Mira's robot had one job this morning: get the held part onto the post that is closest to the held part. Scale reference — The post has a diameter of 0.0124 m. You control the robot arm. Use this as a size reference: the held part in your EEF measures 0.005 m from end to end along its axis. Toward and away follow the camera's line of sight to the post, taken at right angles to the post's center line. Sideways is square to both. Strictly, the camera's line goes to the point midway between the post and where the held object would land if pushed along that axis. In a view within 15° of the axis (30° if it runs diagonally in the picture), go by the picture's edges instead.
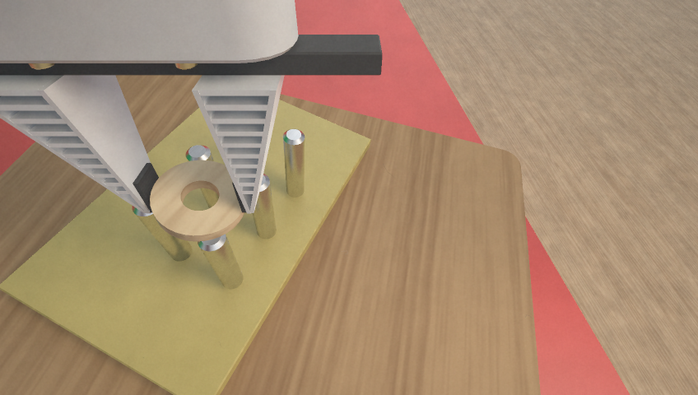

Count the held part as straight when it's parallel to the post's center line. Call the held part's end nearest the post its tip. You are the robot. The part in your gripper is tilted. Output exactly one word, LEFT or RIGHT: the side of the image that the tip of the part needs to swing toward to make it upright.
RIGHT
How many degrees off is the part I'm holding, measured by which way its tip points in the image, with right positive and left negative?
-6°
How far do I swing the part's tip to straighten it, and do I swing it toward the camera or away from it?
4°, toward the camera
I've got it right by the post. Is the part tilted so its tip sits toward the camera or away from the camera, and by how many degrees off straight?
Tip away from the camera, 4°
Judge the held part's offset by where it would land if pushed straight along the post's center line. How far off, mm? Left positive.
-2.7 mm
